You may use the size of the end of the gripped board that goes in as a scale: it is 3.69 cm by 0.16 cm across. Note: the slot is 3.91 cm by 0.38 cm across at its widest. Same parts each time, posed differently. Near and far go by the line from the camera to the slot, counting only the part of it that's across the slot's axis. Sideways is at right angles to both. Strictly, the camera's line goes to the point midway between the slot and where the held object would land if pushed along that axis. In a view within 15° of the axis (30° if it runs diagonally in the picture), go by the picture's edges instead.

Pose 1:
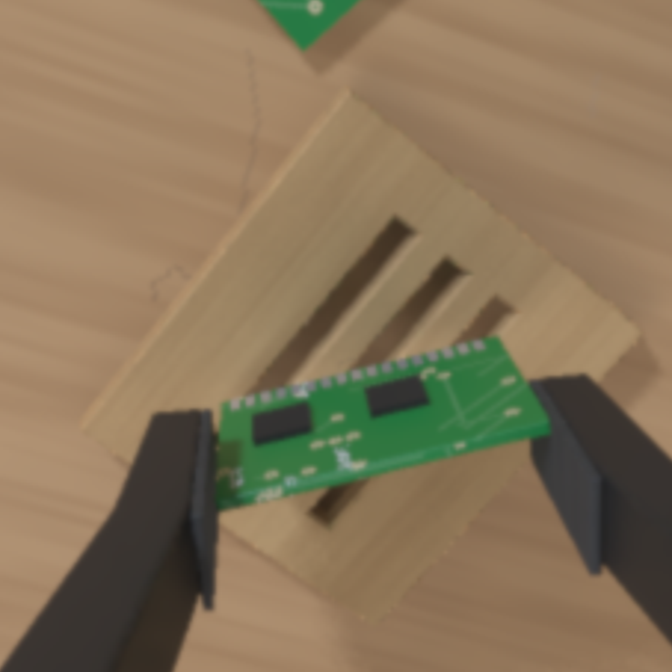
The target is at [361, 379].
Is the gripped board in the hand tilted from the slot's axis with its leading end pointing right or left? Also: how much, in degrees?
right, 2 deg

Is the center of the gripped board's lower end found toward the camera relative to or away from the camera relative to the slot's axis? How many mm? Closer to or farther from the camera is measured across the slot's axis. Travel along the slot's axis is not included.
toward, 2.3 mm

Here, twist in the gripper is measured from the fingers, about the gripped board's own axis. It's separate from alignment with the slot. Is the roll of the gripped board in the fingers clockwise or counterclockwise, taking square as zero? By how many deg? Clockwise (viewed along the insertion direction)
counterclockwise, 9 deg
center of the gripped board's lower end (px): [360, 374]
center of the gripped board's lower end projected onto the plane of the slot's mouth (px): [356, 364]
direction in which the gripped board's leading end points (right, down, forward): [-0.03, -0.33, 0.94]
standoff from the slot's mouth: 3.7 mm

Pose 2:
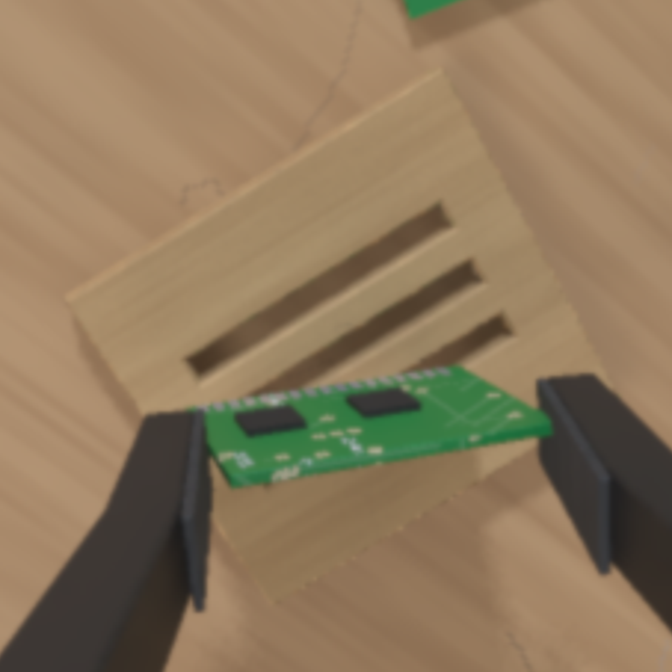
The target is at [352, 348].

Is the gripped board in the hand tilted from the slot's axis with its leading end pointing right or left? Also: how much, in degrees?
left, 7 deg

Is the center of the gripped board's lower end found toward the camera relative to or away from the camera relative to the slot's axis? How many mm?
away, 1.5 mm

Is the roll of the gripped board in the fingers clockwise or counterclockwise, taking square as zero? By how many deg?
counterclockwise, 1 deg
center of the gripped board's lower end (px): [325, 391]
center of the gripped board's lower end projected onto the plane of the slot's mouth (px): [320, 380]
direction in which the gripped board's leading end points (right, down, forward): [-0.23, -0.22, 0.95]
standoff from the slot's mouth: 5.0 mm

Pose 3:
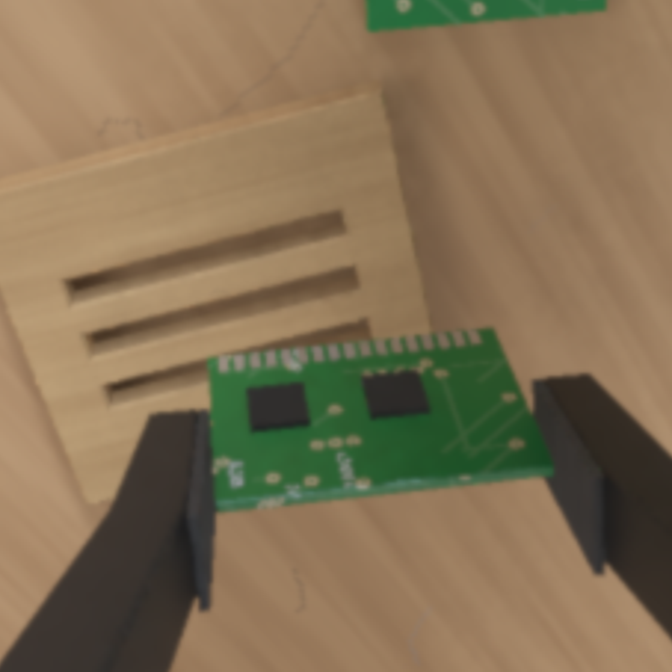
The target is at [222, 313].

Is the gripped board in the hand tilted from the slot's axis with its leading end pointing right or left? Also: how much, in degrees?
0 deg

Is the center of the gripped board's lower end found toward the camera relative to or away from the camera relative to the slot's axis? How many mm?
toward, 1.4 mm

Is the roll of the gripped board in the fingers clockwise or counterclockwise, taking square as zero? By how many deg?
0 deg
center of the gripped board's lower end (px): [351, 346]
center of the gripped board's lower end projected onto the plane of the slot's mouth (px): [336, 286]
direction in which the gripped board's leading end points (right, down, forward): [-0.09, -0.52, 0.85]
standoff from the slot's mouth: 16.9 mm

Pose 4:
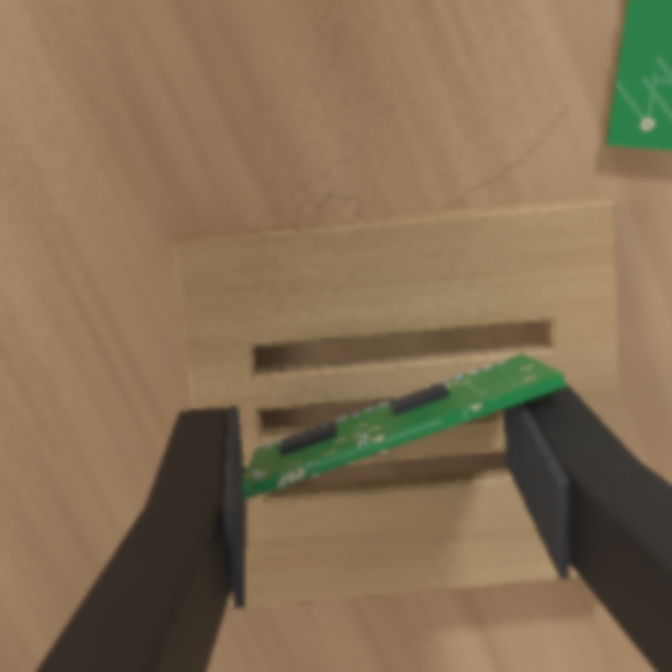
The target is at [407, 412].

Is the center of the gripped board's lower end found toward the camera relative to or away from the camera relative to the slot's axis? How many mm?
toward, 2.2 mm

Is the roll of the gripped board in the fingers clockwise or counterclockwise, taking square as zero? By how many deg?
counterclockwise, 15 deg
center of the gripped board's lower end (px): [389, 406]
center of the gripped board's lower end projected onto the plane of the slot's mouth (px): [388, 401]
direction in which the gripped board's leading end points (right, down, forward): [0.03, -0.09, 1.00]
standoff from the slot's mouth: 2.0 mm

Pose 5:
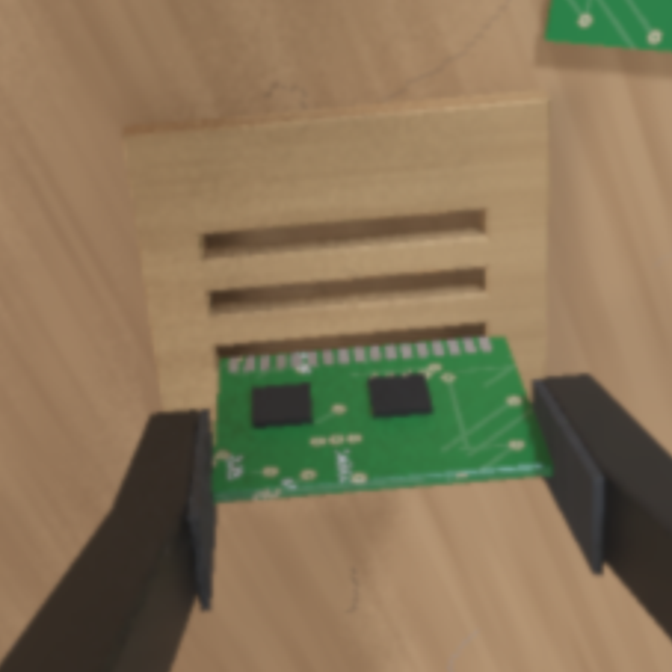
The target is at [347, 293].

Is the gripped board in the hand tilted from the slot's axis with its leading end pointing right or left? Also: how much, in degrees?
0 deg

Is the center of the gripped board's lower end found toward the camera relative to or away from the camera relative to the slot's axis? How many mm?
toward, 0.1 mm

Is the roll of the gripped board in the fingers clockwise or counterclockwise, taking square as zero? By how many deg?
0 deg
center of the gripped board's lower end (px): [362, 352]
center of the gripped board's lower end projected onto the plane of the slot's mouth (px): [352, 291]
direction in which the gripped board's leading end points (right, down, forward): [-0.03, -0.49, 0.87]
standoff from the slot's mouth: 18.4 mm

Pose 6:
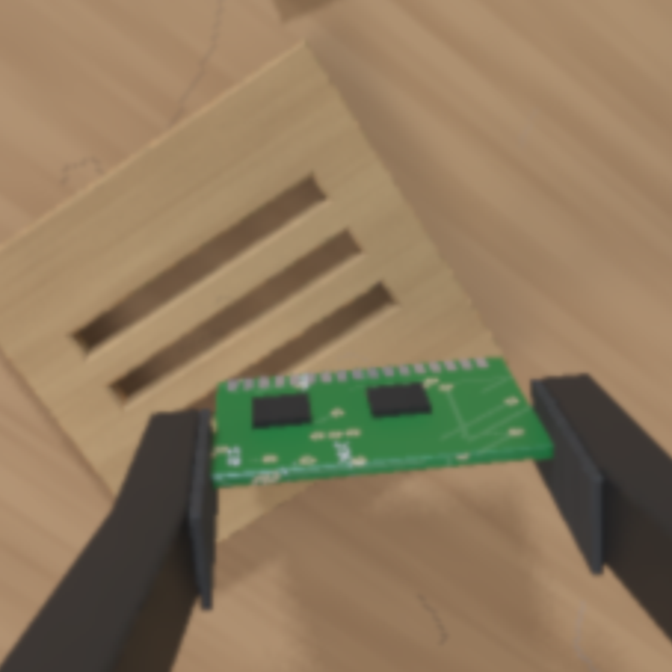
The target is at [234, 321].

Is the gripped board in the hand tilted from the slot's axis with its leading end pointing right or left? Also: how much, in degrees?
right, 1 deg

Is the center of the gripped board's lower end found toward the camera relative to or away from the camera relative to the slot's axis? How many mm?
away, 6.7 mm

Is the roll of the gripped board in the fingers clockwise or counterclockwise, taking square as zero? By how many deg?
0 deg
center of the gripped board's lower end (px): [360, 374]
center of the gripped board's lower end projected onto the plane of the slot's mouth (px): [353, 351]
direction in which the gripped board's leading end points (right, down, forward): [-0.03, -0.33, 0.94]
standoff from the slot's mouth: 9.9 mm
